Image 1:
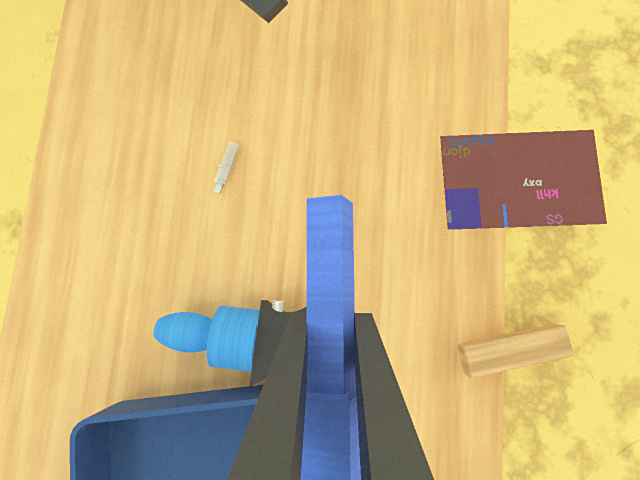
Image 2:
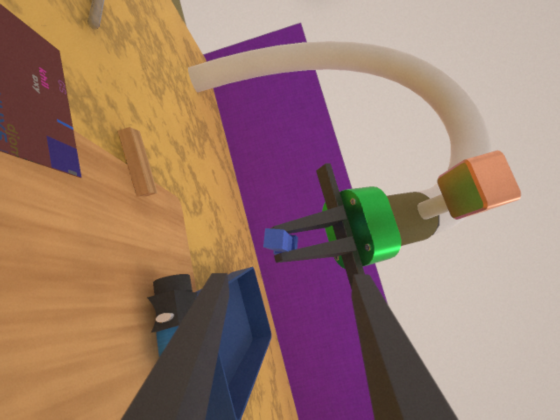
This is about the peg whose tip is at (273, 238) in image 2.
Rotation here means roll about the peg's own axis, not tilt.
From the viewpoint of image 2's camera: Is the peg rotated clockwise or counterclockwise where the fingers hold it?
Clockwise

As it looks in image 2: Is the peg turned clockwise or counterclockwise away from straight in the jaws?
Clockwise
